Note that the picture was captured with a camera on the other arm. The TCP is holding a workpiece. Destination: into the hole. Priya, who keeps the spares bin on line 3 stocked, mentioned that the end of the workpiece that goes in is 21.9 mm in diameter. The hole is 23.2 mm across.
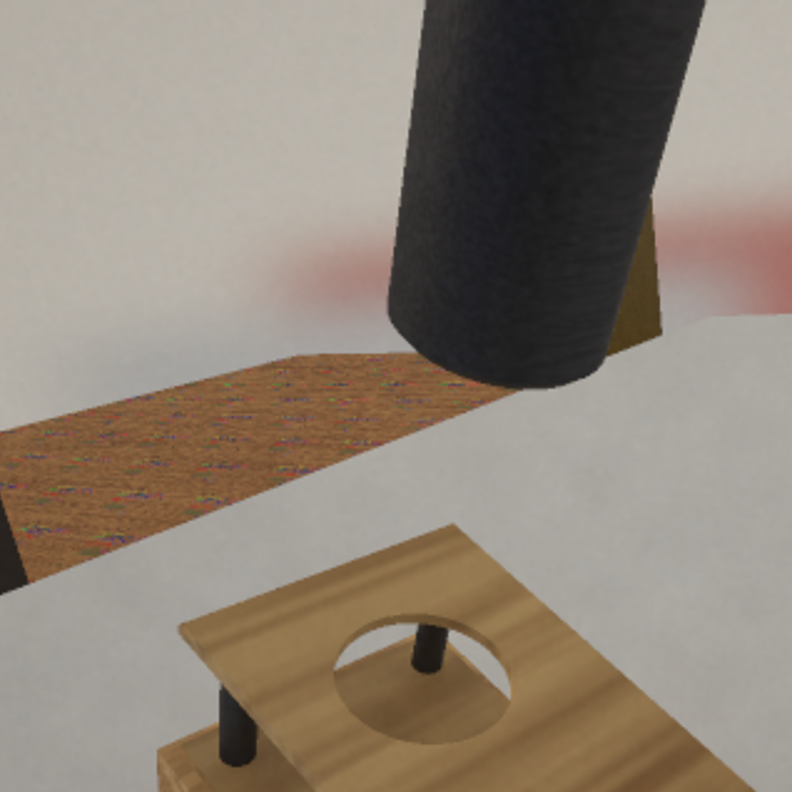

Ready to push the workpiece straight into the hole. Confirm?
Yes. It's lined up and straight, so push it straight in.
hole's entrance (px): (425, 675)
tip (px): (497, 337)
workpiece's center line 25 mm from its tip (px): (551, 72)
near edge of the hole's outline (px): (411, 742)
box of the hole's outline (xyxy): [333, 614, 513, 744]
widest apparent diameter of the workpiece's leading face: 196 px
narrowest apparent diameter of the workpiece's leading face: 90 px
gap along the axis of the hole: 49.3 mm
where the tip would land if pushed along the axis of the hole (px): (428, 676)
